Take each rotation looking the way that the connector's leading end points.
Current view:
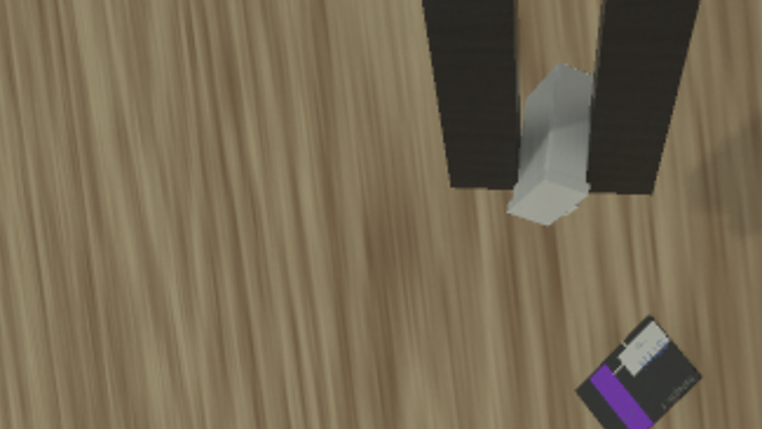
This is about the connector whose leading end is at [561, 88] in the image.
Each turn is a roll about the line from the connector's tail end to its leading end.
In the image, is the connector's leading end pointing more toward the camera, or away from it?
Away
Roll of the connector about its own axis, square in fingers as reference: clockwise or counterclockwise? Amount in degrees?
25 deg clockwise
